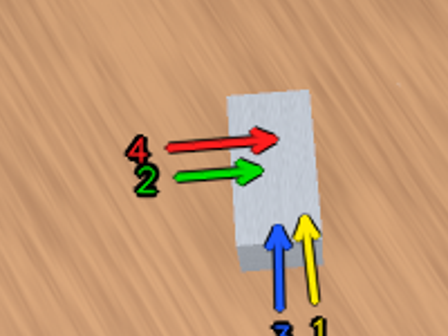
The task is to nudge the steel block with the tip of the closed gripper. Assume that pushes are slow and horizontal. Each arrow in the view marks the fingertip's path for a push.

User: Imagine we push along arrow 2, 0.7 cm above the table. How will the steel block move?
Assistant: It slides, and turns clockwise by about 30° (seen from above).

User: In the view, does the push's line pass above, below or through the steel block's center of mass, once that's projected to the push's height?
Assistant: Above it

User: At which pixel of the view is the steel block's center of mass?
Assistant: [275, 180]

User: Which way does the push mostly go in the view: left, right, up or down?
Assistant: right
